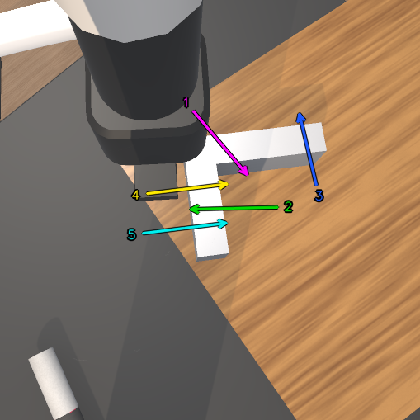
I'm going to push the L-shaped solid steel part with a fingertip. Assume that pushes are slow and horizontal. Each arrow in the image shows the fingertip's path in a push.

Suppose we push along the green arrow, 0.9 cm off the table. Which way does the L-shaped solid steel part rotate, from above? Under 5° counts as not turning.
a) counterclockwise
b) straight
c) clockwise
c
